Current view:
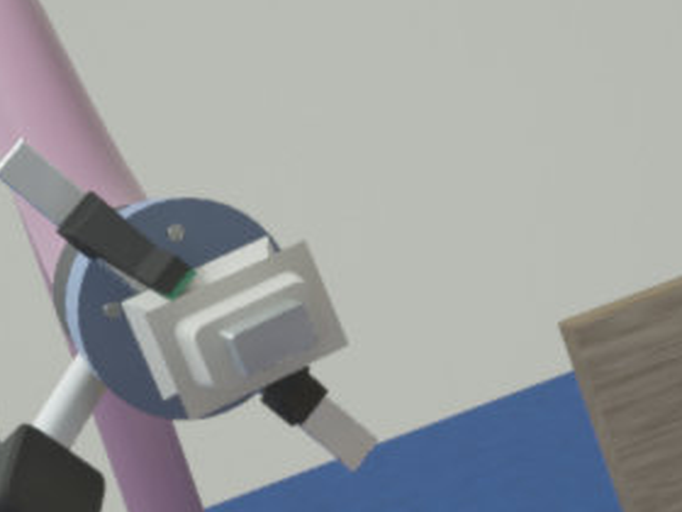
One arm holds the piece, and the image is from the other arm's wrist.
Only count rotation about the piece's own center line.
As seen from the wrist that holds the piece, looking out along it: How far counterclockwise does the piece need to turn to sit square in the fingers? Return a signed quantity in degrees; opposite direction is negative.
-26.5

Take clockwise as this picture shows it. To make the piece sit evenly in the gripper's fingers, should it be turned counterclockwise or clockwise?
Counterclockwise

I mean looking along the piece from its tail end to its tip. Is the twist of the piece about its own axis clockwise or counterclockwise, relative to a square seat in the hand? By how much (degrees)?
Counterclockwise, 26.5 degrees
